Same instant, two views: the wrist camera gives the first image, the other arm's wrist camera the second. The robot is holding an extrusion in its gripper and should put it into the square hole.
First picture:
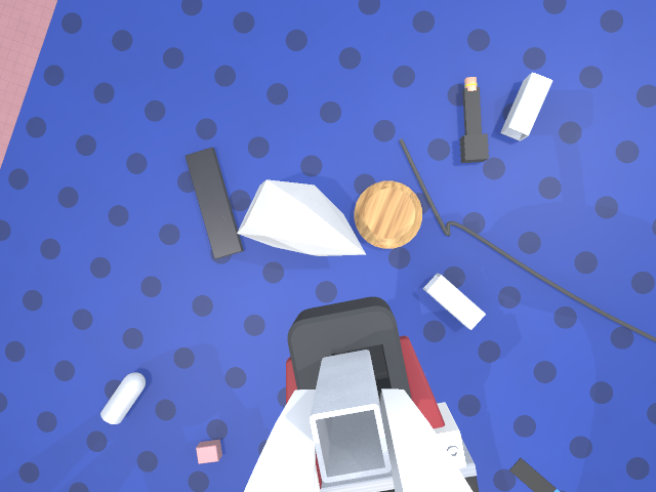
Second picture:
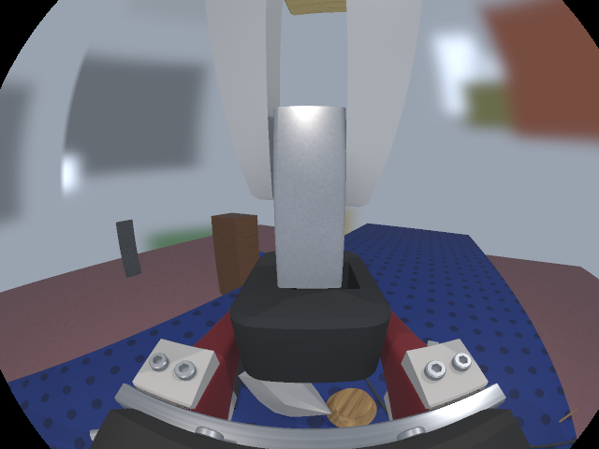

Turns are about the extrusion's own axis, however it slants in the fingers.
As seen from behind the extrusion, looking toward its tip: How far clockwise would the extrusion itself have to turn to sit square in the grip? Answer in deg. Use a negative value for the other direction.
11
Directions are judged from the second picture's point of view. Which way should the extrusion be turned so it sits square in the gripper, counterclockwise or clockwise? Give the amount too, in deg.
11 deg clockwise
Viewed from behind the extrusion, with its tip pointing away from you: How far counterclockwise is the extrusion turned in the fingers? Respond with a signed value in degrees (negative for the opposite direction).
11
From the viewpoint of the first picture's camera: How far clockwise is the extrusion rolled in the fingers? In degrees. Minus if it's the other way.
-11
